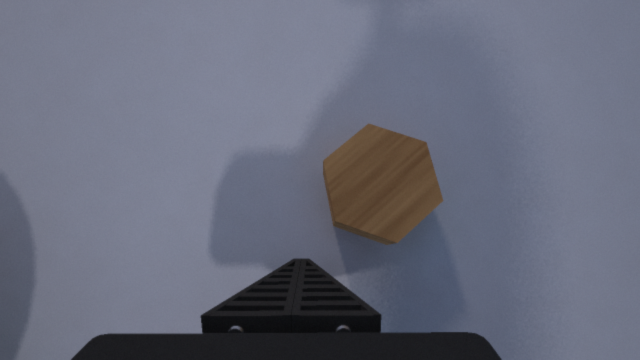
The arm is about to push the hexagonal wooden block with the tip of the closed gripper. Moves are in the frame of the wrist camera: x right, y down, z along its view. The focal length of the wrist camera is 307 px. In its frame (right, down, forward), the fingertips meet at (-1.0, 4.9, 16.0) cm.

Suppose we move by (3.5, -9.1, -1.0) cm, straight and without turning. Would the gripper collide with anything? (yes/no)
yes

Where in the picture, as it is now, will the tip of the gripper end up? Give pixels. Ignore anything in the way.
(372, 95)

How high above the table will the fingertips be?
3.9 cm

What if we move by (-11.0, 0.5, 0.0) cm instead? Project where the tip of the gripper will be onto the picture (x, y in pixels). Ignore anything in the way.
(91, 283)
